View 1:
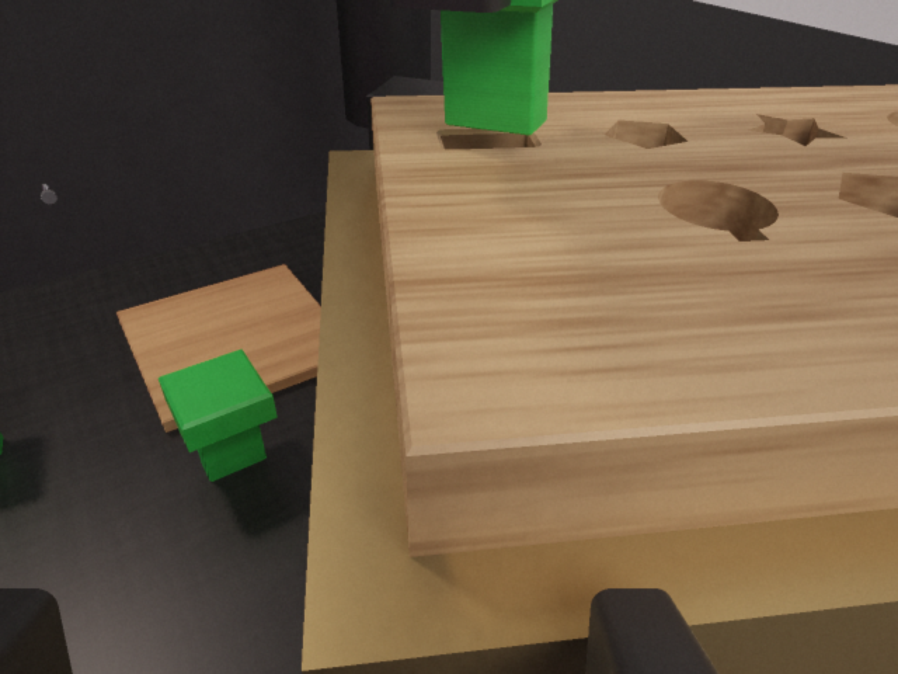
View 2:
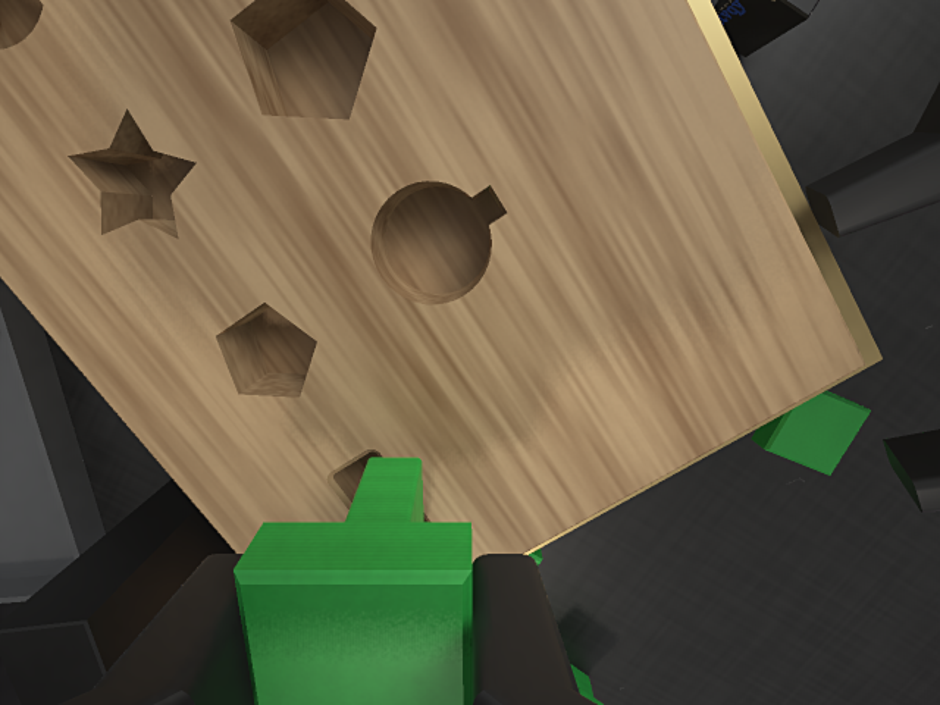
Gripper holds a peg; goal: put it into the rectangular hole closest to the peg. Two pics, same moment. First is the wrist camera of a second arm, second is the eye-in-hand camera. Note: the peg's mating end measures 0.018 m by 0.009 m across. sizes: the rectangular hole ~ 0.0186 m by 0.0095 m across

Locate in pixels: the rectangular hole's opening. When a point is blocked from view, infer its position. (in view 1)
x=488, y=138
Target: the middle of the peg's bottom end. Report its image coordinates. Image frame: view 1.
x=495, y=123
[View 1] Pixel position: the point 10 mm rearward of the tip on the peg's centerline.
x=495, y=69
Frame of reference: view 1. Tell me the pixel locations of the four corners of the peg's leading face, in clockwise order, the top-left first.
x=443, y=125, x=463, y=111, x=547, y=121, x=531, y=136
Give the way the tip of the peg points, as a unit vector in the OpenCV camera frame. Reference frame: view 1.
[0.04, 0.80, 0.60]
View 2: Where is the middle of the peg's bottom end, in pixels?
x=397, y=504
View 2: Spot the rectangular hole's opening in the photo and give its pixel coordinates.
x=381, y=504
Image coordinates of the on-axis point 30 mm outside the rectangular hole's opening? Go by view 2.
x=338, y=631
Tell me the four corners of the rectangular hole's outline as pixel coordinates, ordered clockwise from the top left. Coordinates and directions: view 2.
x=329, y=478, x=372, y=451, x=431, y=530, x=389, y=555
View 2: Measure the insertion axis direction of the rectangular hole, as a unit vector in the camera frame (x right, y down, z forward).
[0.02, -0.24, 0.97]
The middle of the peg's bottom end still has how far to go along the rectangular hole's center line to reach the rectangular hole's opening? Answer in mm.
4.6 mm
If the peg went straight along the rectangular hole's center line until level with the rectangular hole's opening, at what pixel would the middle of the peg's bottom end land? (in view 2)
x=401, y=490
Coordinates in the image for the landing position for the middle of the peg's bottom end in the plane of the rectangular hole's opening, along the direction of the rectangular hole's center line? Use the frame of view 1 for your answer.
x=494, y=146
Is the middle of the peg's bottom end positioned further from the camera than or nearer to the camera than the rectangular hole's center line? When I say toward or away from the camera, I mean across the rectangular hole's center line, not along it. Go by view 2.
nearer
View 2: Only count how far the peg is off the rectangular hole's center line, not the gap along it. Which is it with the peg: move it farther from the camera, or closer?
Move it farther from the camera, 3.9 mm.
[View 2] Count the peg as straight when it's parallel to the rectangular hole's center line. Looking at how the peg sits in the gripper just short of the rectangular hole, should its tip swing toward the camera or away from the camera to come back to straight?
Its tip should swing 3° away from the camera.
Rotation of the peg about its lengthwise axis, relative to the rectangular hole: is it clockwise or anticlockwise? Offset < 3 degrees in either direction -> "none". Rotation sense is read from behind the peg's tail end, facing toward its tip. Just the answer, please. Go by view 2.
clockwise
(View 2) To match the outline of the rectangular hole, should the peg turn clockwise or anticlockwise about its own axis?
anticlockwise
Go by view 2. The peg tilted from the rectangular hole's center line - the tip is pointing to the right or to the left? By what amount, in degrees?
2 degrees left
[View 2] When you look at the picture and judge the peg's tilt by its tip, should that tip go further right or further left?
The tip should go further right.
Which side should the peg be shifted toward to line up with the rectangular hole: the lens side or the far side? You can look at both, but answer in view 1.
the far side
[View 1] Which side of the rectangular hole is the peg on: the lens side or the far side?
the lens side
